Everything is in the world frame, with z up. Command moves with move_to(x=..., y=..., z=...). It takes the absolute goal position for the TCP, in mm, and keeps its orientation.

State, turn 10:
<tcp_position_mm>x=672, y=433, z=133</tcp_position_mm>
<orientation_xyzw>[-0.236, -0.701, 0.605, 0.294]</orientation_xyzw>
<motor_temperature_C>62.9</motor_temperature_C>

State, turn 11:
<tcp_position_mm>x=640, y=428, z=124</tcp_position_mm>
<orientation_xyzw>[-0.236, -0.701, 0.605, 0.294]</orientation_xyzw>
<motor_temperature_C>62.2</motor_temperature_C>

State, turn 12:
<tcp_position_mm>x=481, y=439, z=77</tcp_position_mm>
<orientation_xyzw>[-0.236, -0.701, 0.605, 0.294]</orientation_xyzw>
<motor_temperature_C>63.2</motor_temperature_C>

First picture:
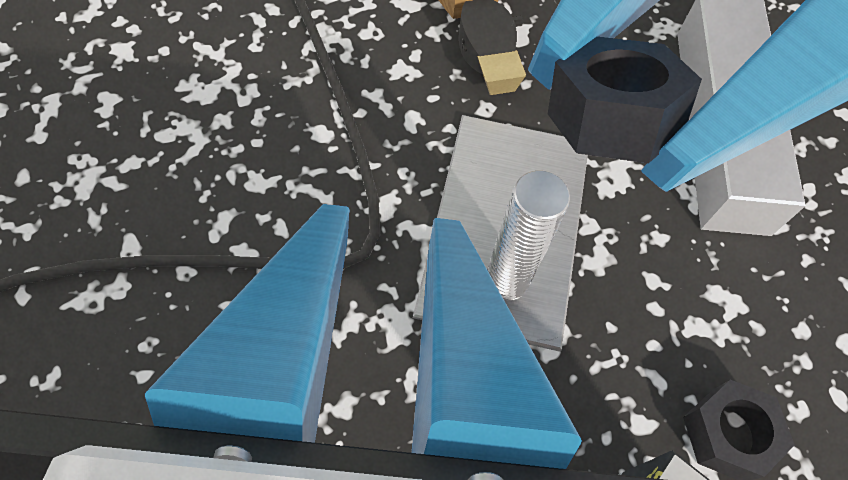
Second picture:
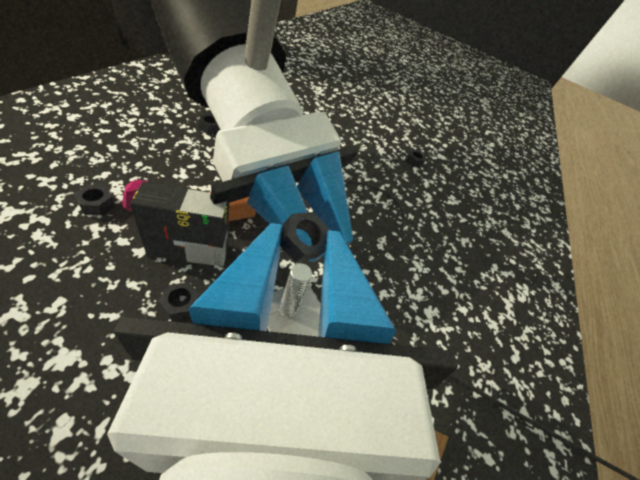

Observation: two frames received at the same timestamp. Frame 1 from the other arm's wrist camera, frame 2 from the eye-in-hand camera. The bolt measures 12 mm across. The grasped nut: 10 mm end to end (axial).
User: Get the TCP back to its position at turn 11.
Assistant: move_to(x=640, y=428, z=124)
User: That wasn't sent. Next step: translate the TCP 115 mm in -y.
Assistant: move_to(x=481, y=324, z=77)
